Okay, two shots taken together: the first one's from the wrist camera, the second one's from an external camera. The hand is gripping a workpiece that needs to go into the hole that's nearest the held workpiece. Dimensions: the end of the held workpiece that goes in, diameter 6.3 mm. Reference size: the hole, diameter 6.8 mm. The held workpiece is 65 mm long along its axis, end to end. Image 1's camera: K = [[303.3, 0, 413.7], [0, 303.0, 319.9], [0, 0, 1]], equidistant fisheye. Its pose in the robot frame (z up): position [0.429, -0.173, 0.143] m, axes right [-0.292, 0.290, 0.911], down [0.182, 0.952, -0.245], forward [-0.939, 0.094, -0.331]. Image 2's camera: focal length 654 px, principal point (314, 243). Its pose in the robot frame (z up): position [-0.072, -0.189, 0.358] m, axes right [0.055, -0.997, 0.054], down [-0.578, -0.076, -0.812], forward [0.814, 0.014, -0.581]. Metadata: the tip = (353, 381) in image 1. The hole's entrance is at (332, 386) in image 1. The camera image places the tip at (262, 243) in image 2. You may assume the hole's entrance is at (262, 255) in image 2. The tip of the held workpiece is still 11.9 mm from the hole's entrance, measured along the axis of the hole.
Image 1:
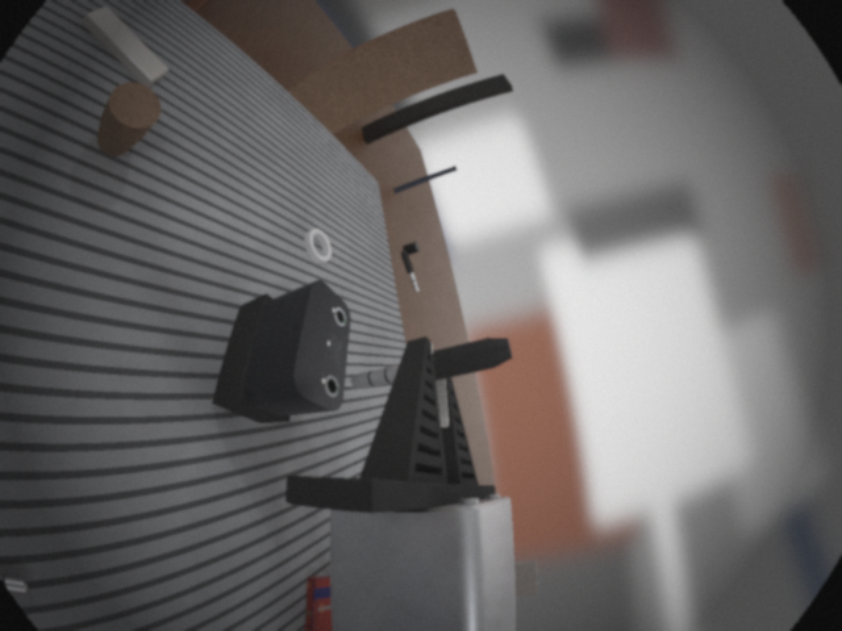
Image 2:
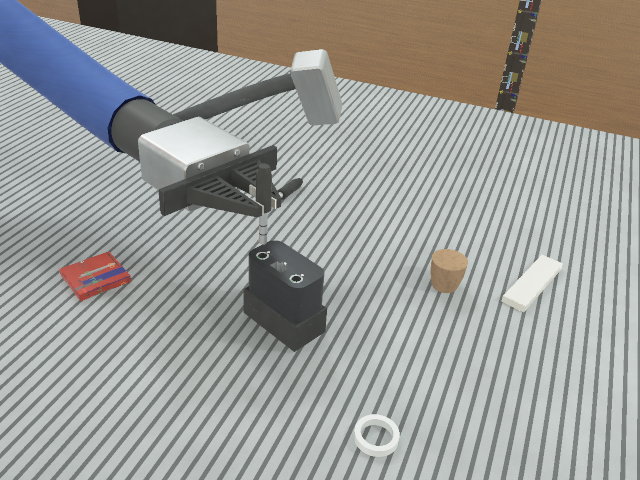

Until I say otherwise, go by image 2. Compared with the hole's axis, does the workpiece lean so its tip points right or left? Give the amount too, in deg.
0°
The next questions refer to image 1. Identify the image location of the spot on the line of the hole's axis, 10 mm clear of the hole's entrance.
(350, 382)
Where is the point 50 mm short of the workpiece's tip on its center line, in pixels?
(469, 357)
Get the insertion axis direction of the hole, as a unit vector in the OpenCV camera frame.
[-0.91, 0.25, 0.33]
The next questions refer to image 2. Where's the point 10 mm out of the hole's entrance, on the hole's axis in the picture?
(262, 244)
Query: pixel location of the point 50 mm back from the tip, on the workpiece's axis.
(263, 185)
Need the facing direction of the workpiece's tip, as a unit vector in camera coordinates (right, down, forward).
[-0.06, 0.81, 0.58]
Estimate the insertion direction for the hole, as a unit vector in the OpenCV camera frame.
[-0.05, 0.81, 0.58]
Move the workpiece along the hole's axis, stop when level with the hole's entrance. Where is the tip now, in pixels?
(262, 255)
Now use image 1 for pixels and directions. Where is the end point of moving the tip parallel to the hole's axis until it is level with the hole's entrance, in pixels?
(331, 385)
